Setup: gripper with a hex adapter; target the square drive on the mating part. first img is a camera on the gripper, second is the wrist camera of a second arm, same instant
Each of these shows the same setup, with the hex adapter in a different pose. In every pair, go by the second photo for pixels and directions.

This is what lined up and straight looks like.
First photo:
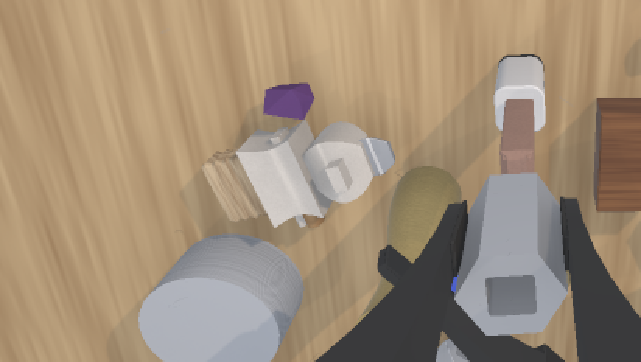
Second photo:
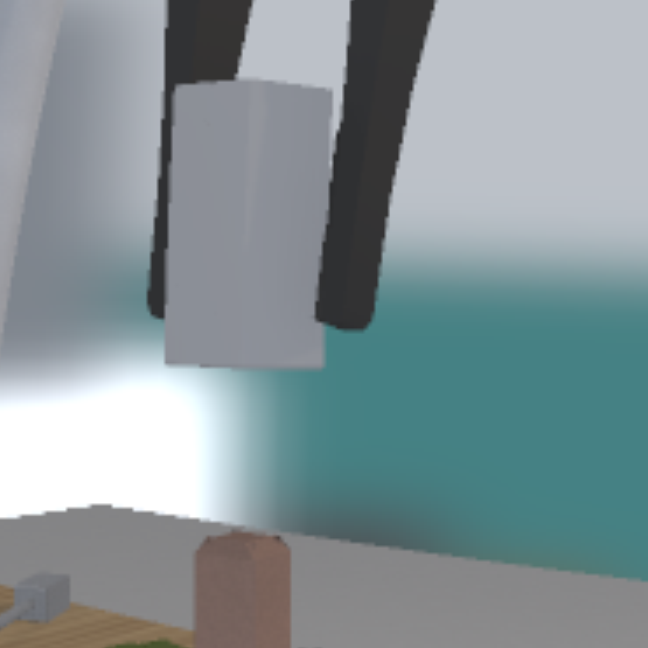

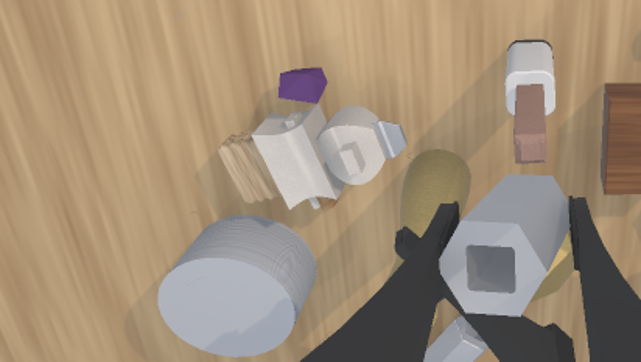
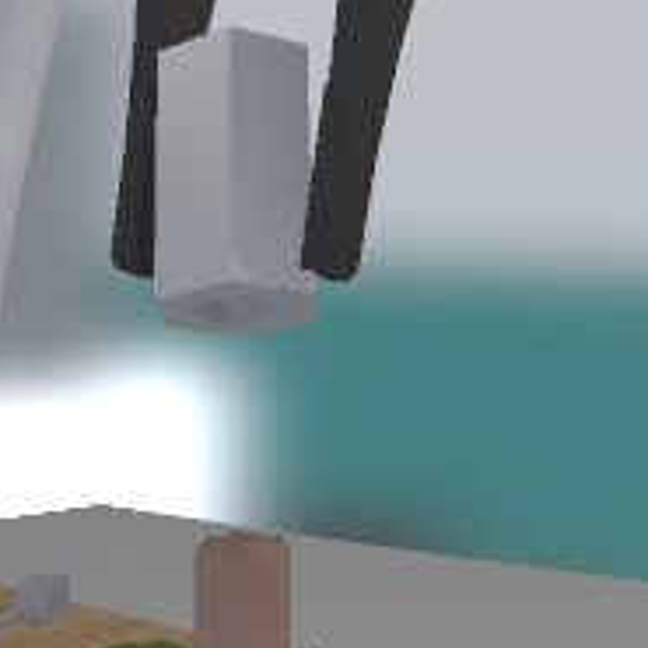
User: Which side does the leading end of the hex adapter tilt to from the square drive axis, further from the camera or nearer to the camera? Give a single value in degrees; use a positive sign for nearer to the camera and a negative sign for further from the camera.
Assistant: 18
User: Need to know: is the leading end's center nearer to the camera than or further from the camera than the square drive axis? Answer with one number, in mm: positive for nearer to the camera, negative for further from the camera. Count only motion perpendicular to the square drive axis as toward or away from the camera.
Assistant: 2
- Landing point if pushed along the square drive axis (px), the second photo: (234, 538)

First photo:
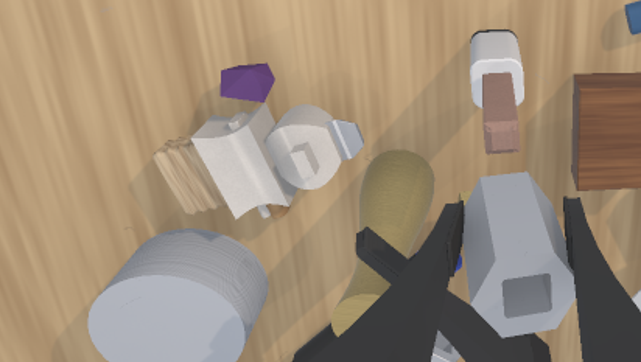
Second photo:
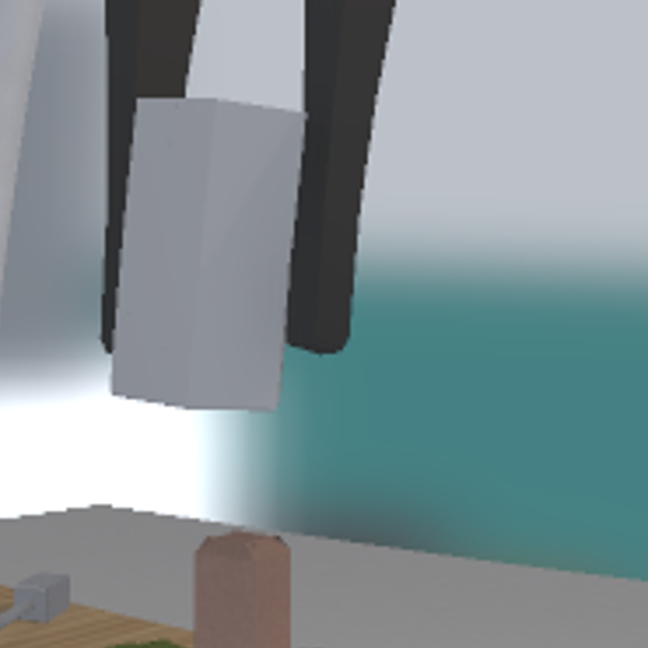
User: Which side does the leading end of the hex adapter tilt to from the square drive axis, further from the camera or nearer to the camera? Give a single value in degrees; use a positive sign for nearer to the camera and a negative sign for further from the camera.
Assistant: -3
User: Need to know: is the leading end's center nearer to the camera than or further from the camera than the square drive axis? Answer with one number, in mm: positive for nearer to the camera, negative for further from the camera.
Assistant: 8
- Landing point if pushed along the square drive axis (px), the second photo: (196, 547)

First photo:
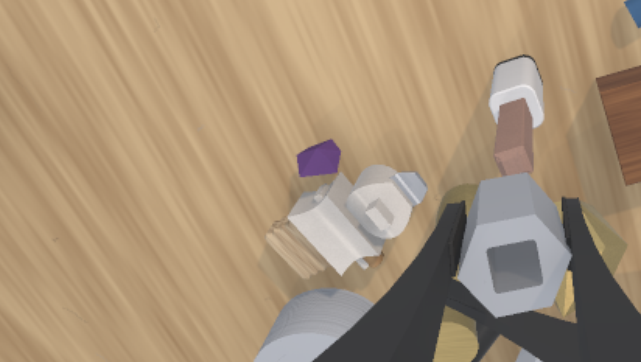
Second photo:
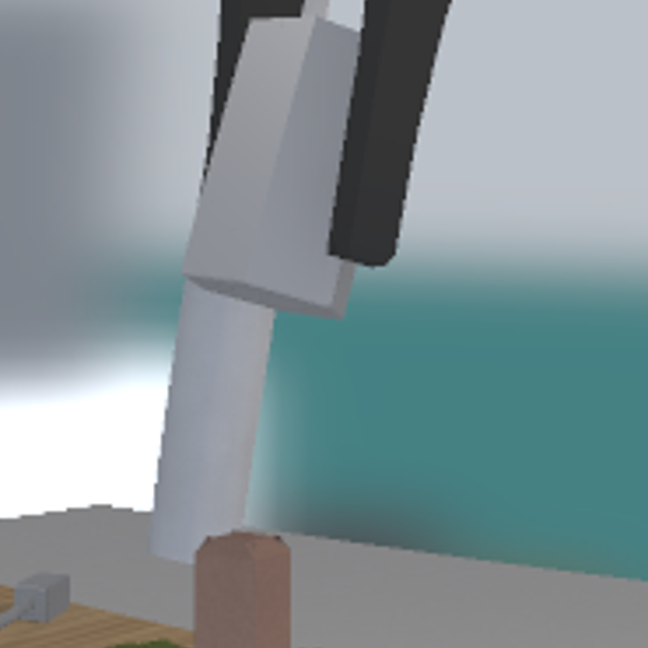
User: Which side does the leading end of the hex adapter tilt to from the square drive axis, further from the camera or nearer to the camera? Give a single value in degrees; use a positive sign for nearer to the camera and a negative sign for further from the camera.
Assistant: 6
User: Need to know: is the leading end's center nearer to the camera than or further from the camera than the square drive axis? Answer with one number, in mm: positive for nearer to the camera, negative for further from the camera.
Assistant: -1
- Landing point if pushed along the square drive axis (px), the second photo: (258, 535)

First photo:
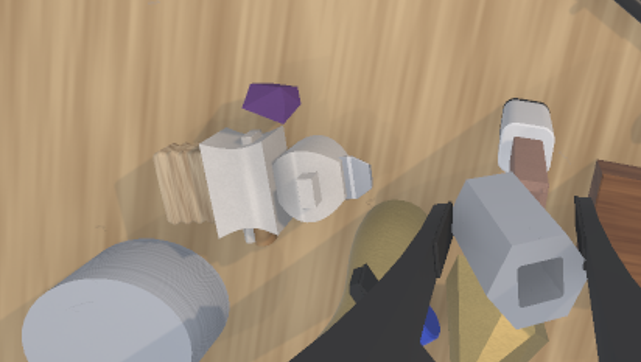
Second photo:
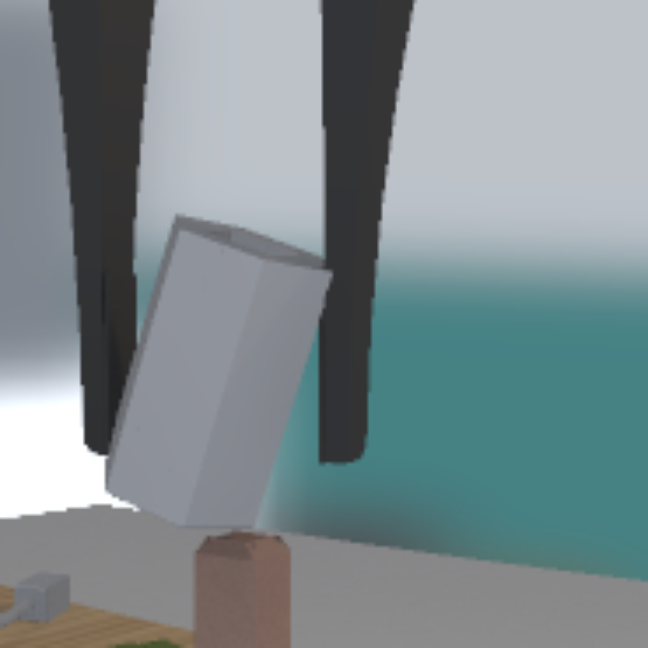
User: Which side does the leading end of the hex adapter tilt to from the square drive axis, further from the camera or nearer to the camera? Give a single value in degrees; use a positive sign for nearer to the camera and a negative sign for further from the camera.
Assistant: -12
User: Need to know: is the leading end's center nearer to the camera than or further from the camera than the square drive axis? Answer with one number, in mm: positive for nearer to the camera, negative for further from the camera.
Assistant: -3
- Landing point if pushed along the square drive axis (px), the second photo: (177, 530)

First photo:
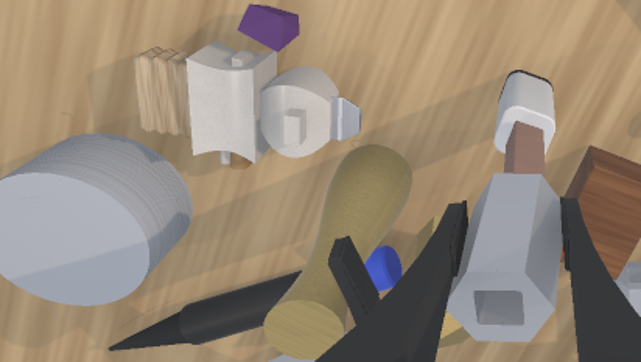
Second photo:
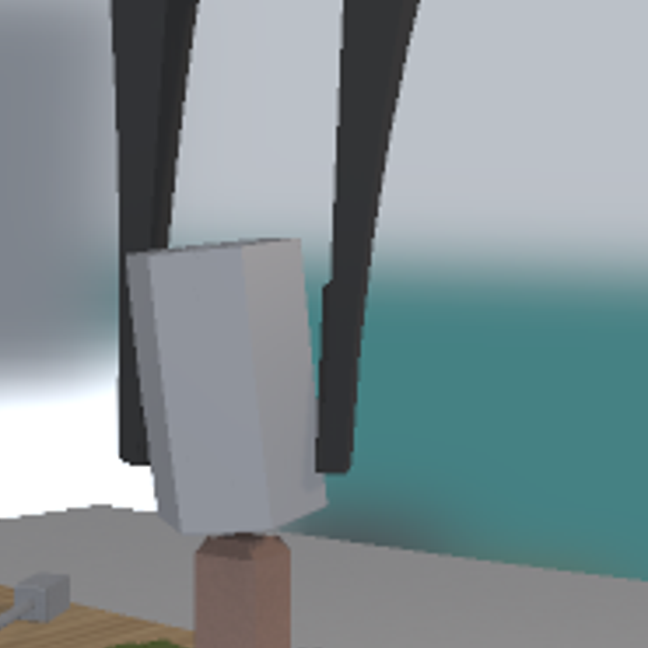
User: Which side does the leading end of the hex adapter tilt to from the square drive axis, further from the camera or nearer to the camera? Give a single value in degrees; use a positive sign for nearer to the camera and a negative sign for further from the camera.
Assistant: -5
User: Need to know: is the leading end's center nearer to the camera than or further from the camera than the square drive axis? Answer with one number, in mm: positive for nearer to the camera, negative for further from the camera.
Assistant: -2
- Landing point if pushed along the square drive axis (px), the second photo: (241, 534)
